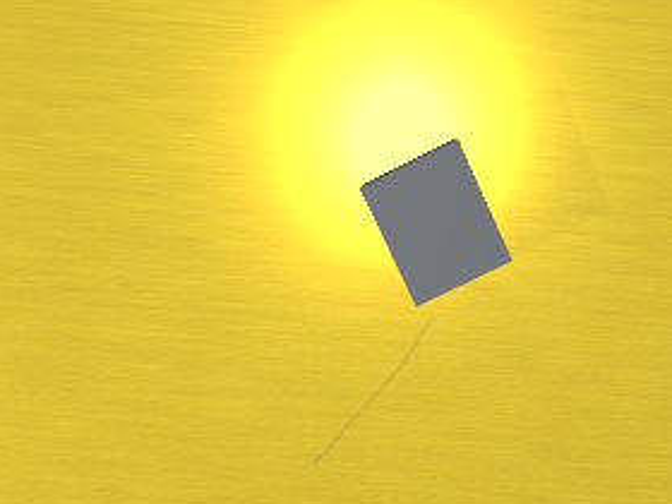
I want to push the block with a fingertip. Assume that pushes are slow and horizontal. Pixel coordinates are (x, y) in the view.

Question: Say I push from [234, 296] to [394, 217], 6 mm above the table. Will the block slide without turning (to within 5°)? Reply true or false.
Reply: false
